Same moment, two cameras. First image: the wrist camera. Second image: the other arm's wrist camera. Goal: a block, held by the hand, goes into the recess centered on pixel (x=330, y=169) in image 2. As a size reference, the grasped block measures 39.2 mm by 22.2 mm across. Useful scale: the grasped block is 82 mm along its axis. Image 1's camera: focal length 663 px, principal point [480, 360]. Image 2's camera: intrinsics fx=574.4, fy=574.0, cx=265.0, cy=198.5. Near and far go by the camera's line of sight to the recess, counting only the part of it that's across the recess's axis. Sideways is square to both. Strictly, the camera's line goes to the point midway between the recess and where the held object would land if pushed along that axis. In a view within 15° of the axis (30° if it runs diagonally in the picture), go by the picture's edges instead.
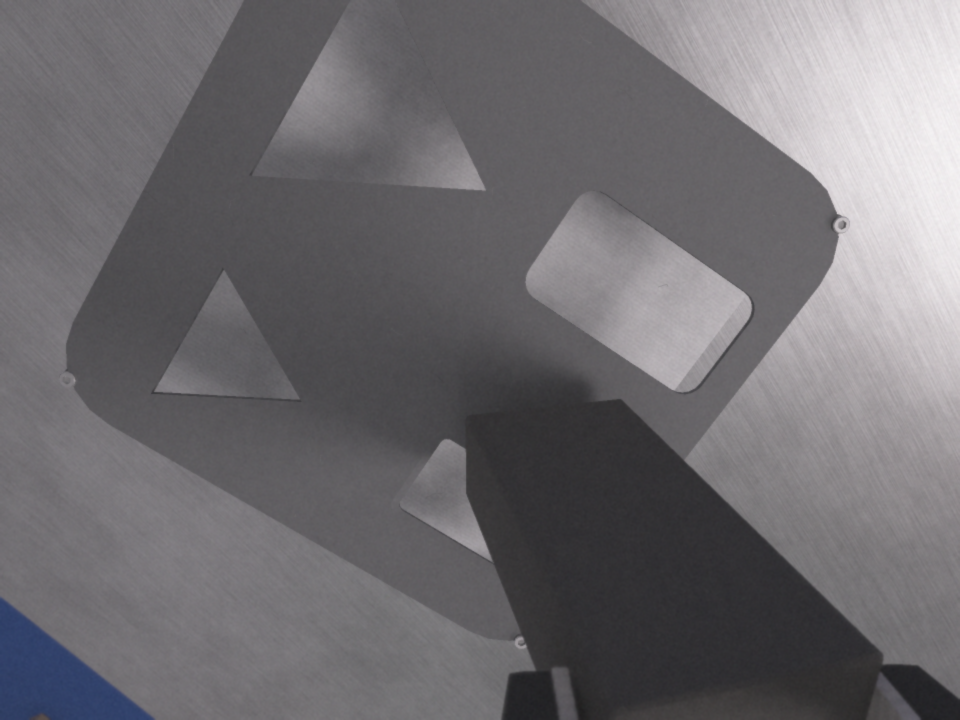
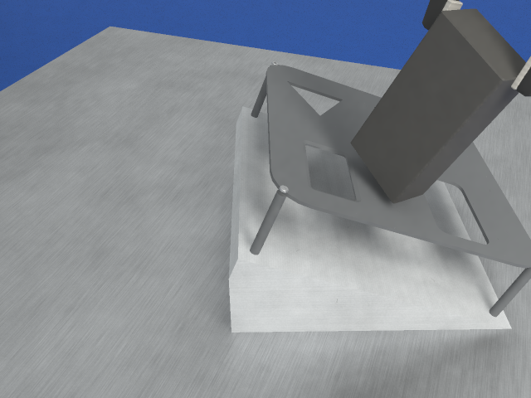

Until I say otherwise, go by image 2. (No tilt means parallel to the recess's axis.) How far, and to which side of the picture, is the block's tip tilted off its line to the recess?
6° to the left

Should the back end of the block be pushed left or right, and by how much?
Left, 6°

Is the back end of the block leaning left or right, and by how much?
Right, 6°

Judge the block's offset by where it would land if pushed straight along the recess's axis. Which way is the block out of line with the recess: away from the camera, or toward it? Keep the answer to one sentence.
It is out of line away from the camera.

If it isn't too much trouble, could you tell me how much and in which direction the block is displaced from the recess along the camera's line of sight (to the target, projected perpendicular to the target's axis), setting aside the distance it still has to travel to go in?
11 mm away from the camera

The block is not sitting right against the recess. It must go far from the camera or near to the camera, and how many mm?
Near to the camera, by 11 mm.

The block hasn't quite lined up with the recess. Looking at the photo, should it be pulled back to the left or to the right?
It should be pulled back to the left.

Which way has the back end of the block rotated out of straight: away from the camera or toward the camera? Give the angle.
Toward the camera, 14°

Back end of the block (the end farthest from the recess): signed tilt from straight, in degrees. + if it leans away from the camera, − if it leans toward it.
-14°

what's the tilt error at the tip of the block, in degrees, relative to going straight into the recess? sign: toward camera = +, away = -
-14°

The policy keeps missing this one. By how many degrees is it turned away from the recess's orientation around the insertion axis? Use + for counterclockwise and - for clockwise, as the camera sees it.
35°

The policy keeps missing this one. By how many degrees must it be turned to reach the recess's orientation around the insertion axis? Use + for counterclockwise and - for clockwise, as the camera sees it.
-35°
